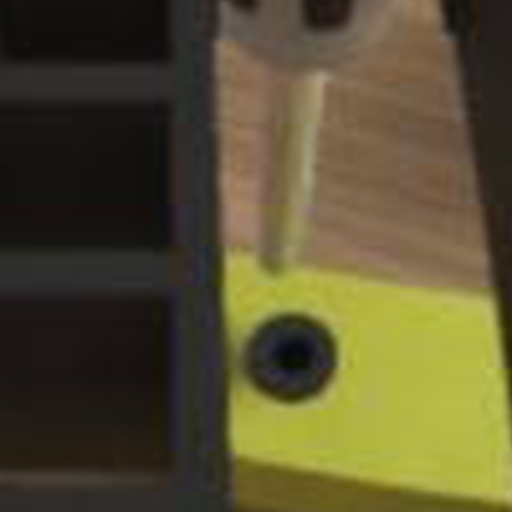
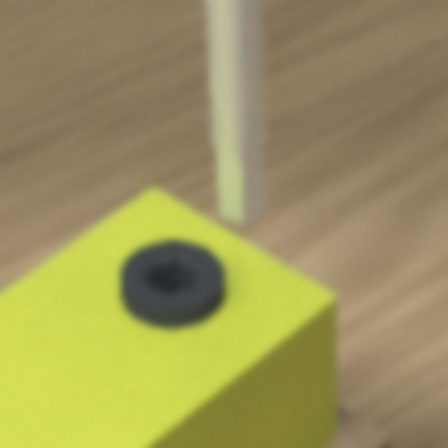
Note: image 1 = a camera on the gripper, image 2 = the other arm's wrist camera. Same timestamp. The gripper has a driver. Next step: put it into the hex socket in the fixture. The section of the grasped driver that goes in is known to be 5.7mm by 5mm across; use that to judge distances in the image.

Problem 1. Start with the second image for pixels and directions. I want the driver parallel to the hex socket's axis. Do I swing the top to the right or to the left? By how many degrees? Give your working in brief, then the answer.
Lower end at (241, 209)
20 mm back along its center line: (236, 61)
If it were straight, that would be at (236, 61)
The difference has a component of 0.9 px to the right
At about 9.67 px/mm, that's 0.9 / 9.67 = 0.1 mm
Its top leans asin(0.1 / 20) = 0° that way
Answer: 0°

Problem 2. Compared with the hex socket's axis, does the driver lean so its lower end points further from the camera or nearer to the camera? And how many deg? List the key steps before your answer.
If it were straight, the driver would be seen about 50° from end-on
It's seen about 49° from end-on
Its top leans 50 - 49 = 1° nearer to the camera, so its lower end points further from the camera
Answer: further, 1°

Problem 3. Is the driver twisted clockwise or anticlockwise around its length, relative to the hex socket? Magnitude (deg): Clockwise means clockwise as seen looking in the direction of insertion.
Can't tell exactly from this view: somewhere between 4° clockwise and 24° anticlockwise. I'd look again from closer, or from another side.

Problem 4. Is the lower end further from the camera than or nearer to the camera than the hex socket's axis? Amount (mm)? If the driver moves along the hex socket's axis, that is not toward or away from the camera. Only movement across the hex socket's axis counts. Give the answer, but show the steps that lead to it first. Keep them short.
The second image: lower end at (241, 209), hex socket at (172, 274)
The first image: lower end at (277, 261), hex socket at (292, 353)
Let g be the gap along the axis, d the offset away from the second image's camera, and s the offset to the right in the second image
s ≈ 8.2 mm
In the second image it looks 6.7 mm out along the axis: 0.74 g + 0.67 d - 0.01 s = 6.7
In the first image it looks 11.6 mm out along the axis: 0.39 g - 0.6 d + 0.7 s = 11.6
Solving: g = 11.3 mm, d = -2.4 mm
Answer: nearer, 2.4 mm

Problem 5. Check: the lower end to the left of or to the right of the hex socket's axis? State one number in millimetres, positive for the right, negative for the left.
8.2

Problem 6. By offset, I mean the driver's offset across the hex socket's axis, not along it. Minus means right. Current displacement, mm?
-8.2 mm
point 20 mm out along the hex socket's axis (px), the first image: (302, 289)
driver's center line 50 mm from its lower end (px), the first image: (301, 18)
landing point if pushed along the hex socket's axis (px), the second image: (244, 285)
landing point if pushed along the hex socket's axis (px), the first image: (273, 298)

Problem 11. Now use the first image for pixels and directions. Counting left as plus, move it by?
-3.4 mm

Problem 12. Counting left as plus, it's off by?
3.4 mm
